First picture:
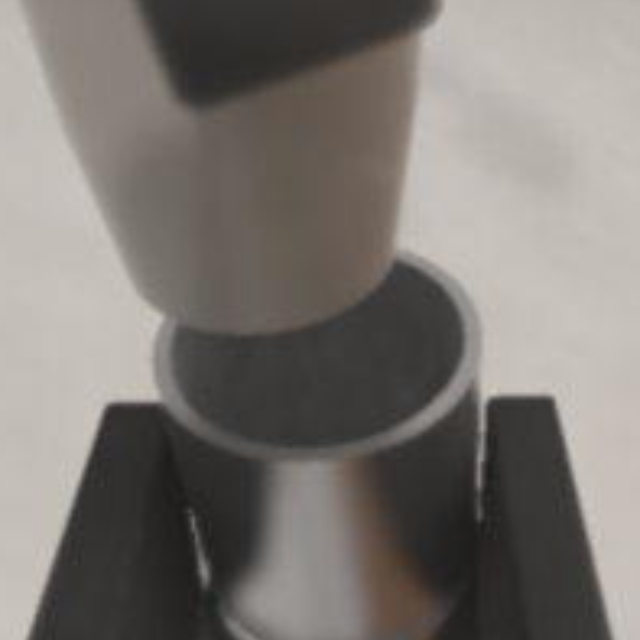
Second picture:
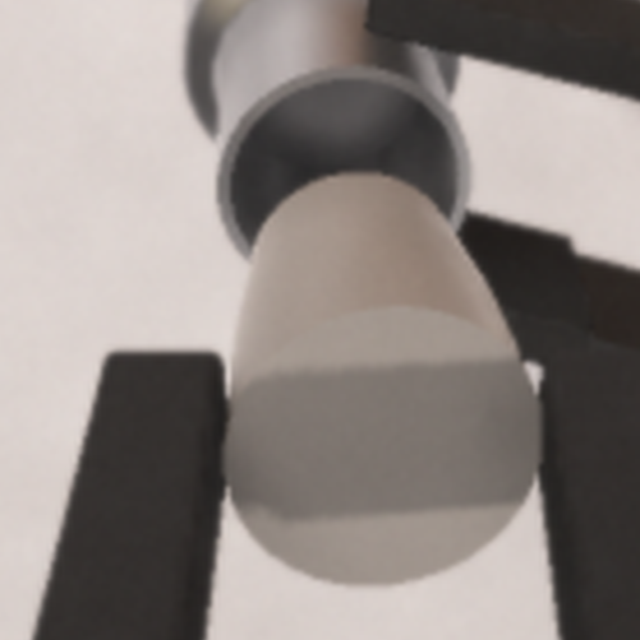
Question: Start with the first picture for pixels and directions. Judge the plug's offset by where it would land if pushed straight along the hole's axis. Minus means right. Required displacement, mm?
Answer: -3.3 mm
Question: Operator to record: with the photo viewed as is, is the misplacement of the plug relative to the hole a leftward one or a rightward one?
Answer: Leftward
